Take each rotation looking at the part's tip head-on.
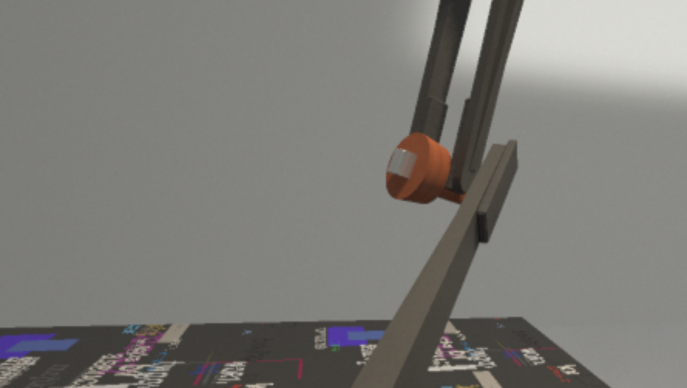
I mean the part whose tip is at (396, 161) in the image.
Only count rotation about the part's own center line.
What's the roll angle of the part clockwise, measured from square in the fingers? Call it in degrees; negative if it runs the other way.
+7.3
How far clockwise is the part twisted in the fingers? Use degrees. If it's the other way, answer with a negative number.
+7.3
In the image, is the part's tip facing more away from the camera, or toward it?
Toward
